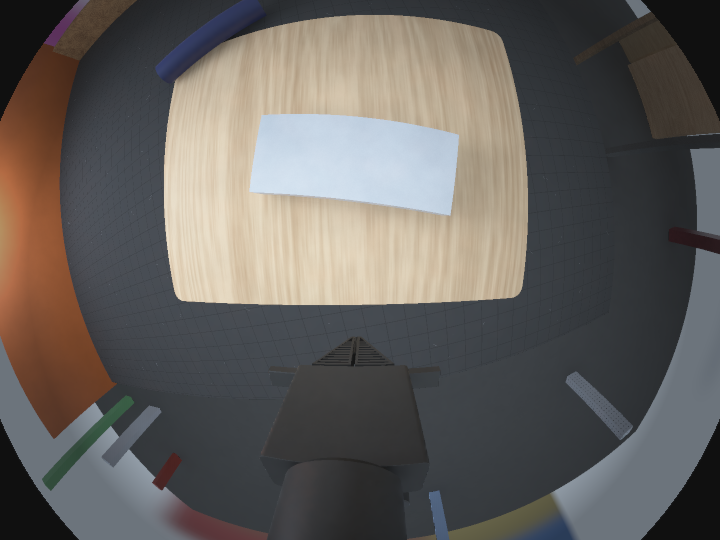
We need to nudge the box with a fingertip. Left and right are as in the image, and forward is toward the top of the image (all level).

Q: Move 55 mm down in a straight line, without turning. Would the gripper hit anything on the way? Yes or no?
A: No
